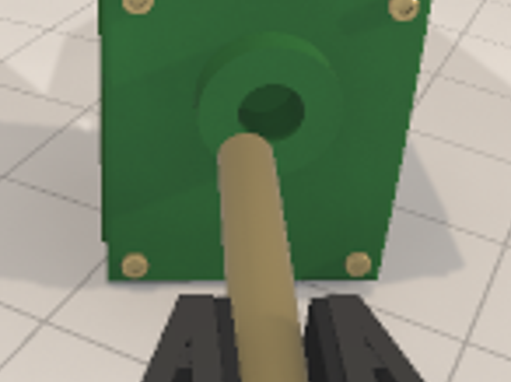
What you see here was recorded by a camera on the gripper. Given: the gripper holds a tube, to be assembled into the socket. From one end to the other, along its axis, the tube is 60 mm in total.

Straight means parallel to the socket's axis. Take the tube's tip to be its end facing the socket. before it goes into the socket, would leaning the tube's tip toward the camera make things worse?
no

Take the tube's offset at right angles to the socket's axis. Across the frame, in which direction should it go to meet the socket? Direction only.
right

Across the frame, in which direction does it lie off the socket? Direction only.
left

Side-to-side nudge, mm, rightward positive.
6.0 mm

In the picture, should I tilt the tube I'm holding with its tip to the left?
Yes

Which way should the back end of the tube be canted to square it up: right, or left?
It should be canted right.
